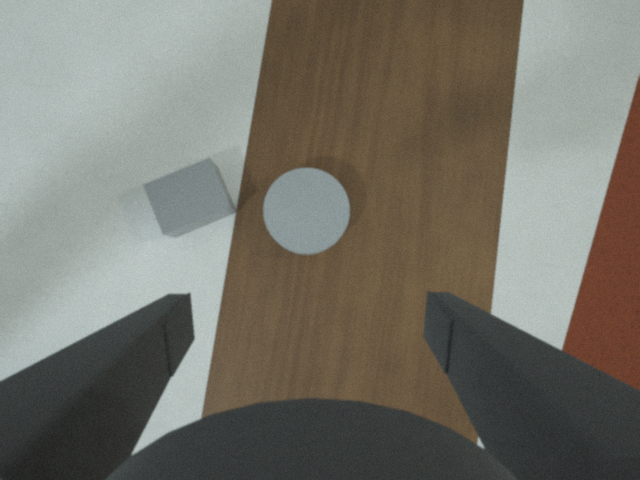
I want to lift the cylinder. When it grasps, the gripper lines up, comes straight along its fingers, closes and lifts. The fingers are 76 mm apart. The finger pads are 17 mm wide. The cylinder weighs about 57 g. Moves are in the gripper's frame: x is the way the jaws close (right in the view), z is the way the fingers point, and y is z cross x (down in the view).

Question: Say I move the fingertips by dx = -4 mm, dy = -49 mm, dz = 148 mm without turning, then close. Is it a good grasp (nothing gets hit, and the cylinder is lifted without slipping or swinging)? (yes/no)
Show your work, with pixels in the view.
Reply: Open fingertips: (248, 149) and (359, 149)
Their height above the table: 30 mm
Way in: clear.
Between the pads: nothing. They close 15 mm to the side of it.
Answer: no
